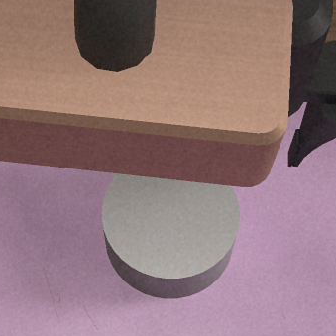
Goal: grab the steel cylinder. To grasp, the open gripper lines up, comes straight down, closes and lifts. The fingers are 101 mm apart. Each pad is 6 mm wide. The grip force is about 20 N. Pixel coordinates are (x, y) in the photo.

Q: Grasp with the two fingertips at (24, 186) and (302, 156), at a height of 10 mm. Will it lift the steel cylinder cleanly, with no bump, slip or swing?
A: No
